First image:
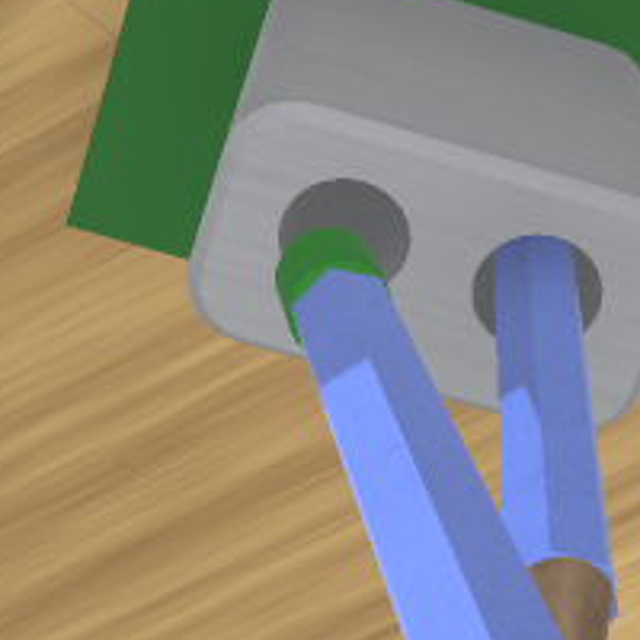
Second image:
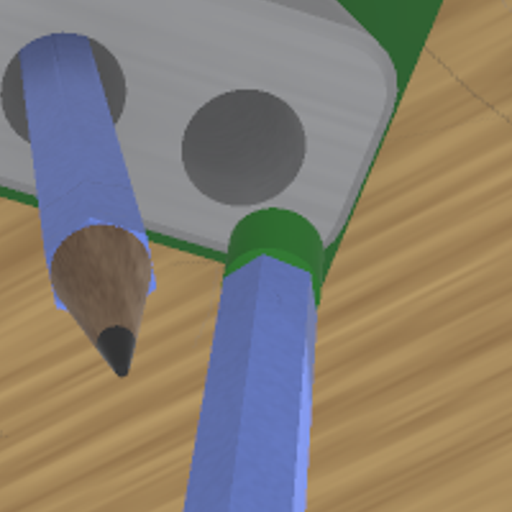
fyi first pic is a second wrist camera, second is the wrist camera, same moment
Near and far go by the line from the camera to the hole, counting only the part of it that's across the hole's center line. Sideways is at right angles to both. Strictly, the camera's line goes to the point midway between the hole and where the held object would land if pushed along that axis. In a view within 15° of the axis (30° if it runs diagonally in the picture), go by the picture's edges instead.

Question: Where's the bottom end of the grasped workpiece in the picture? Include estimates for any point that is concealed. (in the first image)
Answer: (323, 270)

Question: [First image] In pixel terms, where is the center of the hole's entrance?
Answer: (344, 238)

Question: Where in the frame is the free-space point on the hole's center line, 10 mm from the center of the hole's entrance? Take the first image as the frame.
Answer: (336, 293)

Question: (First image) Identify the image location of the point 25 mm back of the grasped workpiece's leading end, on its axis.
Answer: (380, 406)

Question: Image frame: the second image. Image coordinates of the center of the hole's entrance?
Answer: (243, 148)

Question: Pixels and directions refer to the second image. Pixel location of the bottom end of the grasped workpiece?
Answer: (276, 243)

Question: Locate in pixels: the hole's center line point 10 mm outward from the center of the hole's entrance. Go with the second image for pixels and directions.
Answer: (262, 184)

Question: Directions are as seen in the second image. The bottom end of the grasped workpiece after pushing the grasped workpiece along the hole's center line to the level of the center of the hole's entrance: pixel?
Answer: (249, 189)

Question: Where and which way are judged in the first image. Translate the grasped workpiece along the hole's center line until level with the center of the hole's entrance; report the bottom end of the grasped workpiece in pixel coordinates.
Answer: (335, 196)

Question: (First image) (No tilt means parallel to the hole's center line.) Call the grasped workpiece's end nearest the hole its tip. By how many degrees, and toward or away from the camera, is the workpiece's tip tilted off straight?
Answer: 9 degrees, away from the camera.

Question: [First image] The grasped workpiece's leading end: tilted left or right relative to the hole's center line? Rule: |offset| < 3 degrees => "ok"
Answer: Left

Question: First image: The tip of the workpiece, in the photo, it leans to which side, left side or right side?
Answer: left

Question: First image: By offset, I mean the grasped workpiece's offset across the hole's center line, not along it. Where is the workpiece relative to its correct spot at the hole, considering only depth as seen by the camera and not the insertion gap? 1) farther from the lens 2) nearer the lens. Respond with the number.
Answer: 2

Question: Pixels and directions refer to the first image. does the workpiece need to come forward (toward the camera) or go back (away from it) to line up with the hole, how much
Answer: back, 4 mm
